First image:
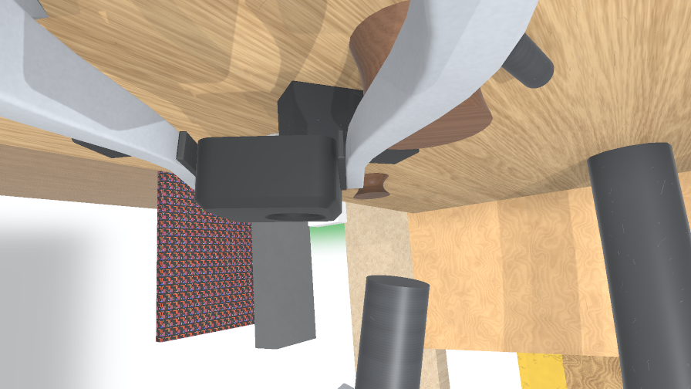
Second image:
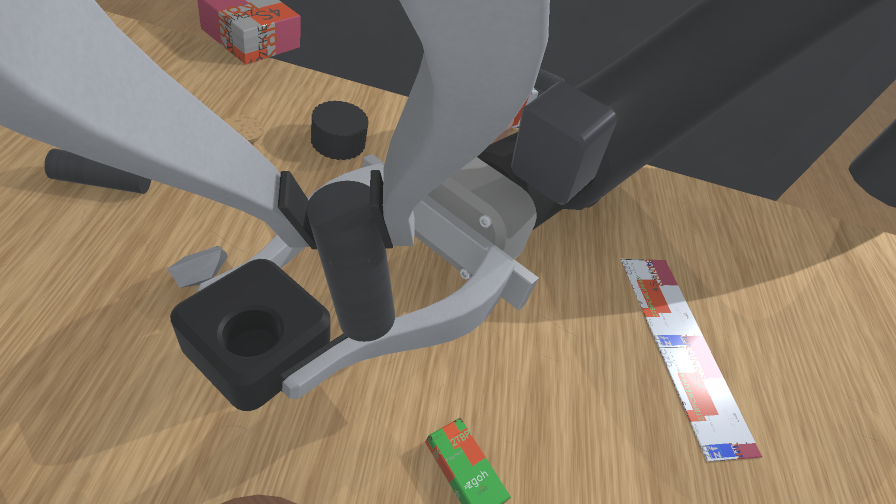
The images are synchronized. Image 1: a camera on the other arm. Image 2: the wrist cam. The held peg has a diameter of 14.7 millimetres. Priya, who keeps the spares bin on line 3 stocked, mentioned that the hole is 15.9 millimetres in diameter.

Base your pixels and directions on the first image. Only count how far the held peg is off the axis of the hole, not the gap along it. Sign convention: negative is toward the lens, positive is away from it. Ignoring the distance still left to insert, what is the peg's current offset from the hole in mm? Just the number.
-19.2
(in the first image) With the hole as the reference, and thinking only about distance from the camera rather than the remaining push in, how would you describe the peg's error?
Closer to the camera than the target
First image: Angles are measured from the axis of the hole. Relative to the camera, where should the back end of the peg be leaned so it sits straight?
Toward the camera
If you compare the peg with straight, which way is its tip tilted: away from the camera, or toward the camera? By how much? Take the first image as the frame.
Toward the camera, 8 degrees
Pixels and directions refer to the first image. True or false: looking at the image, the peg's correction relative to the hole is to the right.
False
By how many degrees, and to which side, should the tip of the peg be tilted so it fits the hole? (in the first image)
7° to the left
